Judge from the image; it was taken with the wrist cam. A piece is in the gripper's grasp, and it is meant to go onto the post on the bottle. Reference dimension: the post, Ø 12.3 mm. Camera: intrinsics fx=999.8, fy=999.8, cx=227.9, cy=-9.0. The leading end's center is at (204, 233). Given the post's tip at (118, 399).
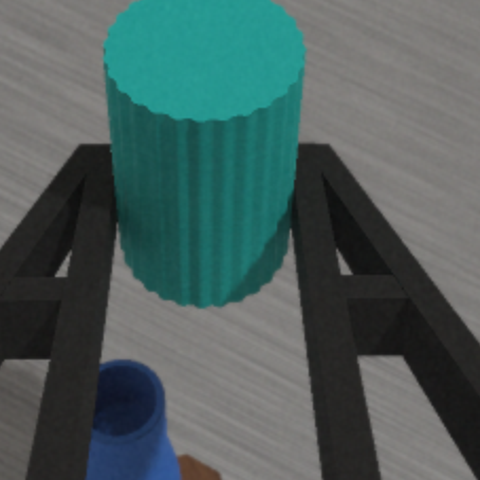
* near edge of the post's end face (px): (119, 444)
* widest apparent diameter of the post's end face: 94 px
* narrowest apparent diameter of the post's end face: 84 px
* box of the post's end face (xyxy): [72, 358, 165, 444]
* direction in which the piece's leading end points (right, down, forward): [-0.01, 0.76, 0.65]
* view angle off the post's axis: 31°
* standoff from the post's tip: 33.8 mm
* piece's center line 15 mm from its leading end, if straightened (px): (203, 139)
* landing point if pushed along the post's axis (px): (206, 398)
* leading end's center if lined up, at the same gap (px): (101, 234)

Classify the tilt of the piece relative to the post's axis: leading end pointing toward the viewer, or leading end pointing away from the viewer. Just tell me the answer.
away
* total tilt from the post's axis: 3°
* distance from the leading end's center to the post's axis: 11.6 mm
